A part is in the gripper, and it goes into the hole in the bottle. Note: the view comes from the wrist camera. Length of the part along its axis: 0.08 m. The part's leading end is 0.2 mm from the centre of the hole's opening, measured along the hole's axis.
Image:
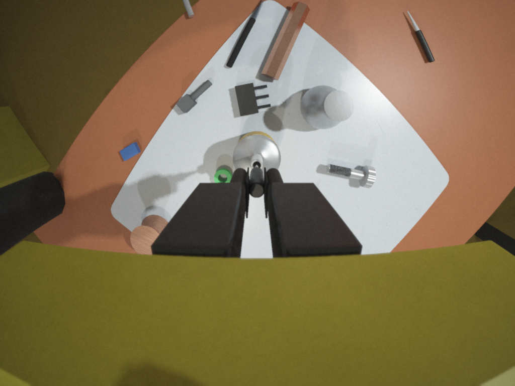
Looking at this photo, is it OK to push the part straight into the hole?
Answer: Yes. It's lined up and straight, so slide it straight in.
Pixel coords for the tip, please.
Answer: [256, 165]
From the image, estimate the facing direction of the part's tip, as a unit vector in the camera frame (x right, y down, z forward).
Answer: [-0.01, -0.28, 0.96]
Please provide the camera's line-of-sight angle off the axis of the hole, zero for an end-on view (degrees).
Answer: 10.8°
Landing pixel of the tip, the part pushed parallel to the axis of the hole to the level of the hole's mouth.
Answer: [256, 165]
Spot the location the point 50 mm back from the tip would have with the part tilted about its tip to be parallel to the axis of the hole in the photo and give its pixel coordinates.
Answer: [256, 178]
